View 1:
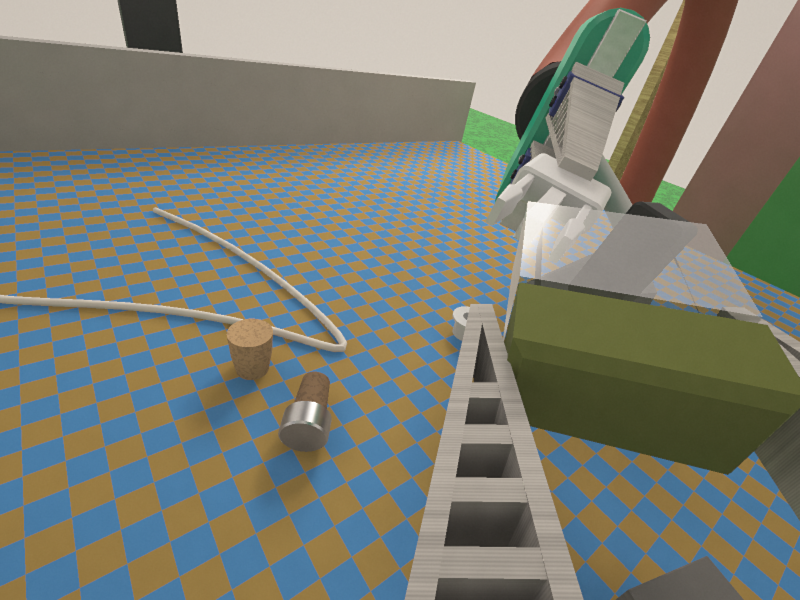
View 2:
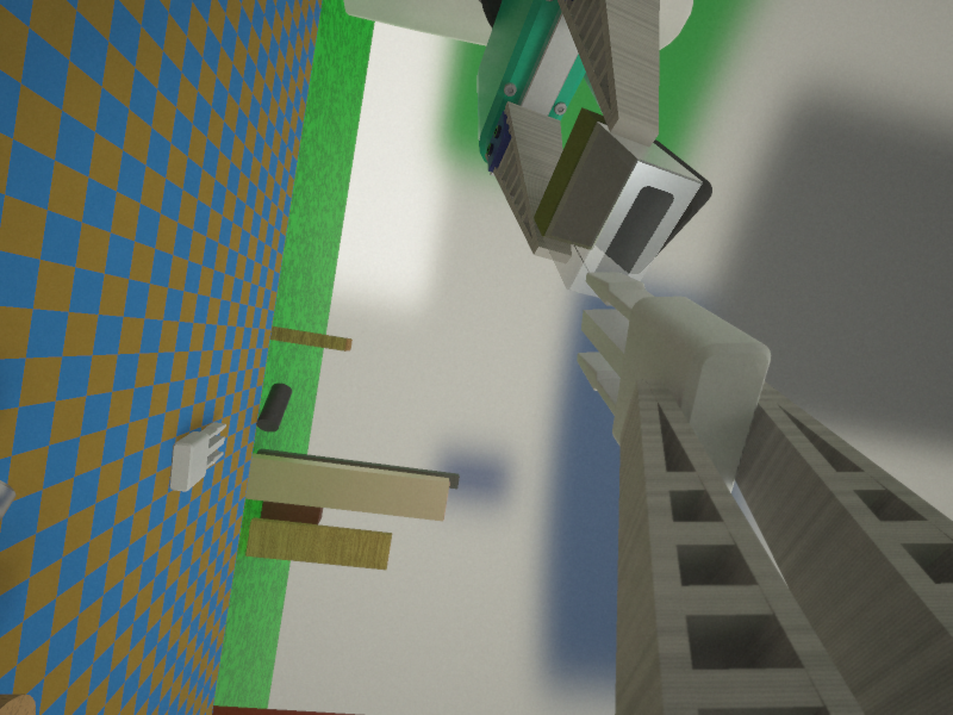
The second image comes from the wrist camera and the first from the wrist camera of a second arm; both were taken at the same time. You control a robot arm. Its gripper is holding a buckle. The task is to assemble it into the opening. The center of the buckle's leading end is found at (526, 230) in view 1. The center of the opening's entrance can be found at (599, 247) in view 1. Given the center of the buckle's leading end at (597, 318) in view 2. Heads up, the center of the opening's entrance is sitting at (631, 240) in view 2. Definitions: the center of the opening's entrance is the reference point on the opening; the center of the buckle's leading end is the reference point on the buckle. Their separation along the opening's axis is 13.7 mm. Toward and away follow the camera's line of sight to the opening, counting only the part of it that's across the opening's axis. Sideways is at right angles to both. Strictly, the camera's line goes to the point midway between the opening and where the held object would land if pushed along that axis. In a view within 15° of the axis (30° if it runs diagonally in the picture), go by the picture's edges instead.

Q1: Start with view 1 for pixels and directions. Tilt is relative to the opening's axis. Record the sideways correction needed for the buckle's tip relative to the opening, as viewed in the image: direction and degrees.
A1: Right, 13°

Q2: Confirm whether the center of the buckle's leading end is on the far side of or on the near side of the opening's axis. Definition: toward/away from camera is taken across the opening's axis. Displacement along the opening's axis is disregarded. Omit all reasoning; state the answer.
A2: far side

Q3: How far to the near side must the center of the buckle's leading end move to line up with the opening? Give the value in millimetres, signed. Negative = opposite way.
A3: 1.5
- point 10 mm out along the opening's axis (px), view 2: (647, 261)

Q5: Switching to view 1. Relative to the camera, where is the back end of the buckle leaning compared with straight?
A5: Away from the camera
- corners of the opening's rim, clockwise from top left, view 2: (643, 183), (677, 195), (620, 288), (589, 280)
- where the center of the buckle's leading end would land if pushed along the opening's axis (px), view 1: (524, 258)
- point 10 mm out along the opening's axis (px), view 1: (595, 226)
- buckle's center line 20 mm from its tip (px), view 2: (631, 354)
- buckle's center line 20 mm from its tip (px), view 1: (546, 207)
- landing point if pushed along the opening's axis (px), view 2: (581, 286)

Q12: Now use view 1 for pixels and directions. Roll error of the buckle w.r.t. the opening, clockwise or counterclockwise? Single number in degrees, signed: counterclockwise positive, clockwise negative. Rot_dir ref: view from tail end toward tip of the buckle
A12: 17
